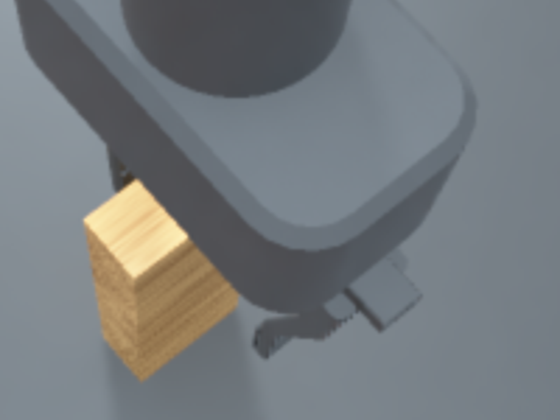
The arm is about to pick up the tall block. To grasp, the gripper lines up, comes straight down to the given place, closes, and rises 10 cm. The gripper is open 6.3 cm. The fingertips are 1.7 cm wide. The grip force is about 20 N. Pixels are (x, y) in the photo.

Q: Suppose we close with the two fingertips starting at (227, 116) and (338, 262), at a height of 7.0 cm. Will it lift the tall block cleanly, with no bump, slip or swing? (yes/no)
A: no
